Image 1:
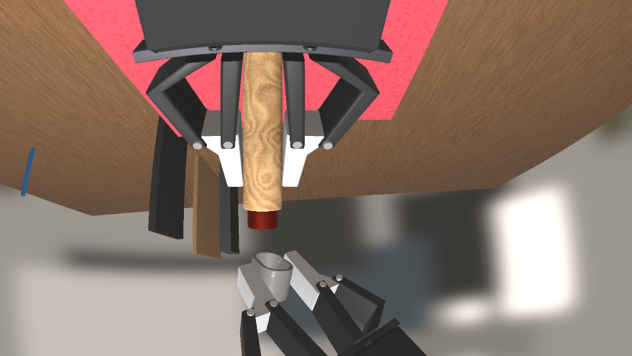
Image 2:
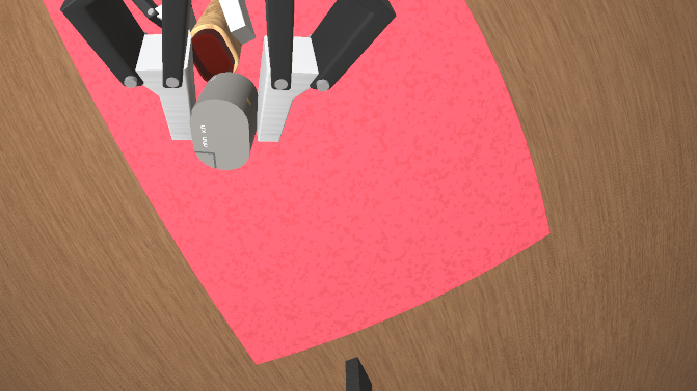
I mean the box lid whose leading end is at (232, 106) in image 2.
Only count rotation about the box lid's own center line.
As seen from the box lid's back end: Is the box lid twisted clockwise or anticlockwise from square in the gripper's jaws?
anticlockwise

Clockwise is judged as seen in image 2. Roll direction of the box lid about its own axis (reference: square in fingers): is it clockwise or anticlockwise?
anticlockwise
